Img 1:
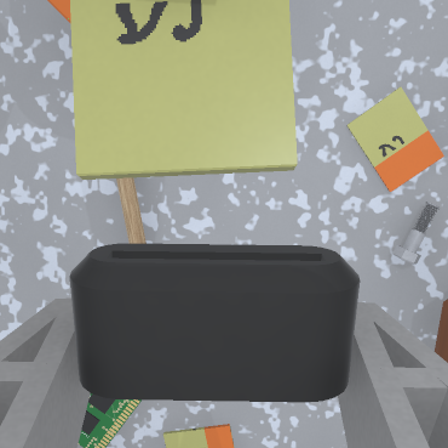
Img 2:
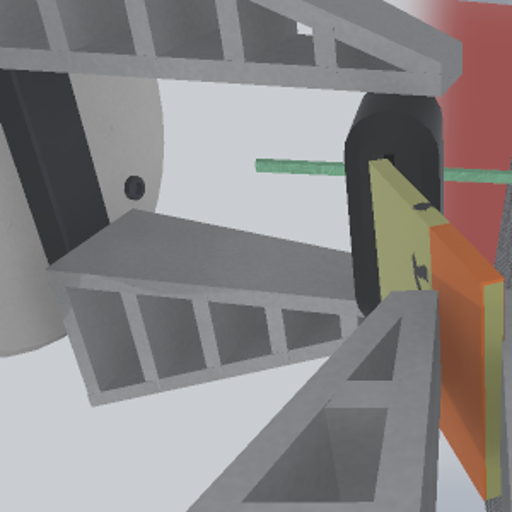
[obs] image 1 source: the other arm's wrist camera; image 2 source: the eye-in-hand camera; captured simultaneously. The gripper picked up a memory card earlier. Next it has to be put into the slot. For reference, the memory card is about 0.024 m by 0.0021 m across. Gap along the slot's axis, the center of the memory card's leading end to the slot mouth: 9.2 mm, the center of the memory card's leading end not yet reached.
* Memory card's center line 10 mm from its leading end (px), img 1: [183, 83]
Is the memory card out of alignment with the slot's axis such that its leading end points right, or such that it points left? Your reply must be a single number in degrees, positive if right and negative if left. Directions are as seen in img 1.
+2.6
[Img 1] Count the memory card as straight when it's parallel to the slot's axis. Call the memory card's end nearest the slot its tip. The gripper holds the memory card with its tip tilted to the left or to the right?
The tip is tilted to the right.
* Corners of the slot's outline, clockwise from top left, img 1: [111, 250], [321, 253], [326, 261], [106, 258]
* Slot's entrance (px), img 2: [387, 240]
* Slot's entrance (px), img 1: [216, 255]
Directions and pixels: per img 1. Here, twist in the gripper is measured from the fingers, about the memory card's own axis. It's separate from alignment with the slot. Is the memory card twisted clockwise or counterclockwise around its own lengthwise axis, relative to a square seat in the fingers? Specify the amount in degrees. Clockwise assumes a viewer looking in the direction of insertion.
0.7 degrees counterclockwise
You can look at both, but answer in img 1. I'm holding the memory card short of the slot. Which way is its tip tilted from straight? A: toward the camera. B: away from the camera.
A
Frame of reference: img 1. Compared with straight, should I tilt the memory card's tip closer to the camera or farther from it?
Farther from the camera.
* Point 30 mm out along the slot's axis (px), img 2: [358, 381]
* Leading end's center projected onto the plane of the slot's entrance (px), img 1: [188, 253]
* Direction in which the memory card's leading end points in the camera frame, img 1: [0.05, 1.00, -0.04]
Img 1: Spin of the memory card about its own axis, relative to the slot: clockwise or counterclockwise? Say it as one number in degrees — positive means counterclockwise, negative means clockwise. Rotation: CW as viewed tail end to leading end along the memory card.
+1.4
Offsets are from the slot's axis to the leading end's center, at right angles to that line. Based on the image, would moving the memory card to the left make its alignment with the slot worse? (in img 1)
Yes
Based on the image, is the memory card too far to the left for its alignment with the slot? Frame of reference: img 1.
Yes
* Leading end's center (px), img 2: [385, 253]
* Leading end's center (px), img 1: [187, 173]
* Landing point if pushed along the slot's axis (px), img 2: [391, 218]
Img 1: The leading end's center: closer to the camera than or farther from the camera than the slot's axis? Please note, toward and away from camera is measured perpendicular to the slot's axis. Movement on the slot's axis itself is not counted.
Farther
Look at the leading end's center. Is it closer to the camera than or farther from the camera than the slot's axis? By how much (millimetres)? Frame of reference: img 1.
0.9 mm farther
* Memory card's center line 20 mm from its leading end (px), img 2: [444, 333]
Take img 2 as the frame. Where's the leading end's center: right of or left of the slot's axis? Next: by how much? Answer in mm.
0.1 mm right
